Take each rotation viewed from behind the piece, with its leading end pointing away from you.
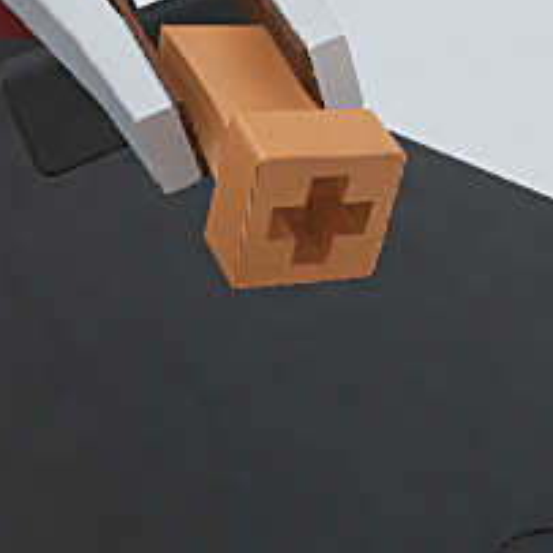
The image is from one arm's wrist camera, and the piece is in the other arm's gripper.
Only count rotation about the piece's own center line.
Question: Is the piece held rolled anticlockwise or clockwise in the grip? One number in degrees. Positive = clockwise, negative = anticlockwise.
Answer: -26
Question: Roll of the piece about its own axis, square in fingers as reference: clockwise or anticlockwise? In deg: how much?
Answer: anticlockwise, 26°
